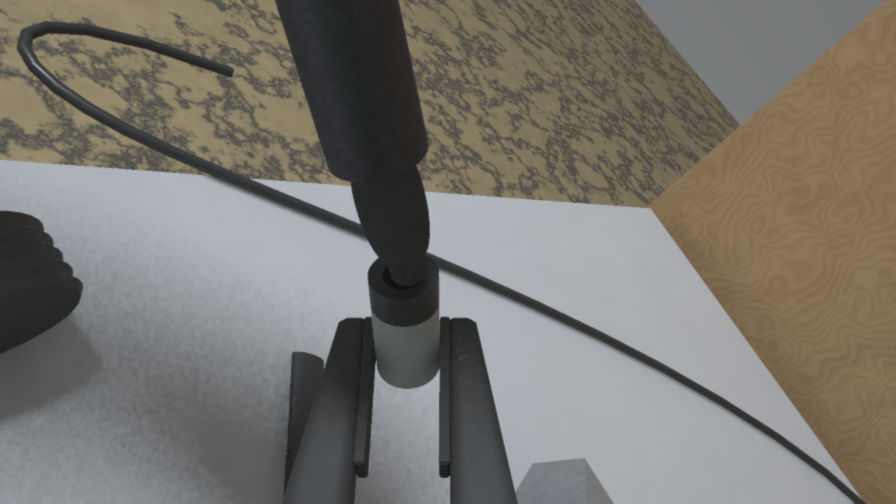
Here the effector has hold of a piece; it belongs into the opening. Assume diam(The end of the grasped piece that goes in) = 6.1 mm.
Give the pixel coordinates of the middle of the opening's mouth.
(403, 273)

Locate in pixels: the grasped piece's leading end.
(409, 274)

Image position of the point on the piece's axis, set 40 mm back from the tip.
(348, 42)

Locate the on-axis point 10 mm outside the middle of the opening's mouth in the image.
(400, 227)

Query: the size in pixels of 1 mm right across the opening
6.0

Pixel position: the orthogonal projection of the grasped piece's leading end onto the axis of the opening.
(403, 271)

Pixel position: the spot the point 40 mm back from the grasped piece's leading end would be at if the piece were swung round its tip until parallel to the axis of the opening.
(398, 46)

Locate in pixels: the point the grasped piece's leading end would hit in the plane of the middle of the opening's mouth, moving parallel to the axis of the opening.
(410, 276)

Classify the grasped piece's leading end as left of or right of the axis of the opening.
Right

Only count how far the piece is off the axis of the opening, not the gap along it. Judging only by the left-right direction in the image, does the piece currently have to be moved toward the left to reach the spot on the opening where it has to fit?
Yes

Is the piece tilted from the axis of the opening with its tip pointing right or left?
Right

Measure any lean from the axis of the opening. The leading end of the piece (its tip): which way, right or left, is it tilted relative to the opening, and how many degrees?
Right, 9°

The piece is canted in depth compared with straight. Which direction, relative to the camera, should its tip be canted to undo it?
Away from the camera

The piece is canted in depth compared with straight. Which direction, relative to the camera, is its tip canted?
Toward the camera

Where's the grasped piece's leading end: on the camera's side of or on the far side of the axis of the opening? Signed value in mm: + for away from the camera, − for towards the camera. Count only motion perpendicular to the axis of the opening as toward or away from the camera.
-0.8

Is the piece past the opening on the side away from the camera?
No
